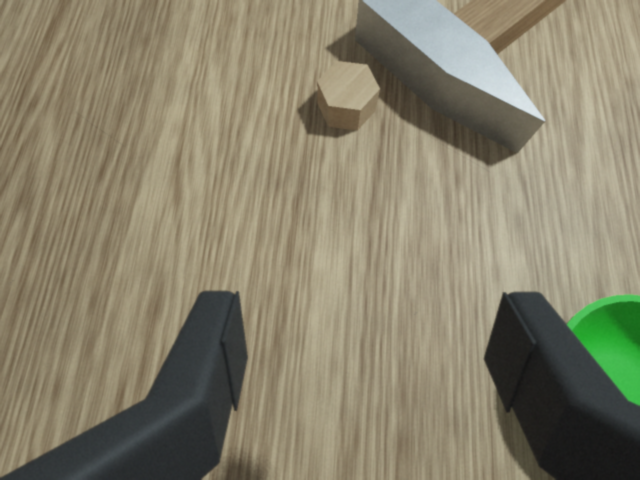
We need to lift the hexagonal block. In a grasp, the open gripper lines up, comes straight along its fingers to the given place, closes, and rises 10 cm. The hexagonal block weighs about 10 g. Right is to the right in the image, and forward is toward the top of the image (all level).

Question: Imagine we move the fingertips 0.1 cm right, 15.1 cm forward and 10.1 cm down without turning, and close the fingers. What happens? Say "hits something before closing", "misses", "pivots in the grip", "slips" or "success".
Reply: success
